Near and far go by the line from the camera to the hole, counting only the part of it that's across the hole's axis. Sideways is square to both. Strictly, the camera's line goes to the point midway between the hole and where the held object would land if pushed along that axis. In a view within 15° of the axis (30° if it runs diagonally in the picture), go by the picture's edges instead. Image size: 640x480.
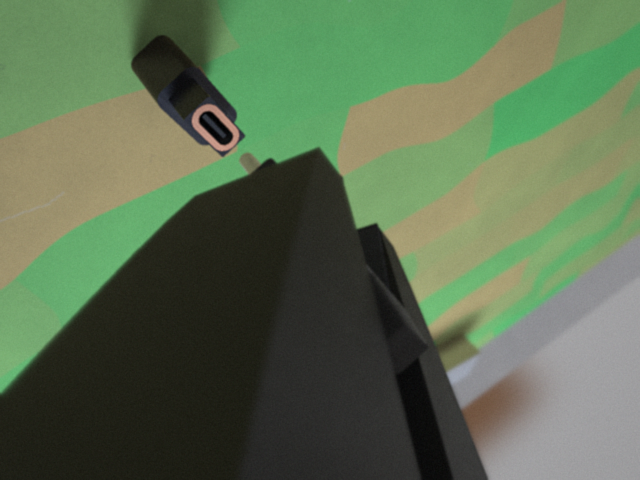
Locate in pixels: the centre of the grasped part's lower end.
x=255, y=168
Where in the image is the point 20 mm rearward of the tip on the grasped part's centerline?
x=313, y=241
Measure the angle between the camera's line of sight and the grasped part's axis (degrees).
41
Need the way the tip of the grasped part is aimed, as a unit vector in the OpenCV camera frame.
[-0.50, -0.61, 0.61]
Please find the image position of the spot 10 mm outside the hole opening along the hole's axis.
x=239, y=156
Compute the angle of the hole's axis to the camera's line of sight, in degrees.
37
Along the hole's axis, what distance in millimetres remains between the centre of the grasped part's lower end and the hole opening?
14.9 mm
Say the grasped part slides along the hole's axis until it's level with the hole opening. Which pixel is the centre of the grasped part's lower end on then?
x=218, y=125
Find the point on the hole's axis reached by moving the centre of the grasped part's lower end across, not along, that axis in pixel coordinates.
x=252, y=171
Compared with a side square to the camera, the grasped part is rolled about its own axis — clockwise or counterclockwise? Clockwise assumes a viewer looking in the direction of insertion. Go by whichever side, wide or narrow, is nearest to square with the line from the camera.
counterclockwise
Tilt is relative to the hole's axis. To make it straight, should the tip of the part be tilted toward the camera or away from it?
The tip should be tilted 2° toward the camera.
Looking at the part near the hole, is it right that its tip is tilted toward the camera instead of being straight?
No
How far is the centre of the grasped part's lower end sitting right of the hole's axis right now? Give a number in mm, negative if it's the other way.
0.7
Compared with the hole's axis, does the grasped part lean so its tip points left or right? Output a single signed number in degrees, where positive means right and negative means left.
1
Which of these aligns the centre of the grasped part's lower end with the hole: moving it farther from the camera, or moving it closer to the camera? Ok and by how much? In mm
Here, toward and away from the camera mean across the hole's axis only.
0.1 mm farther
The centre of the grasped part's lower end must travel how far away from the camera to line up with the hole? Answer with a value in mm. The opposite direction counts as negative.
0.1
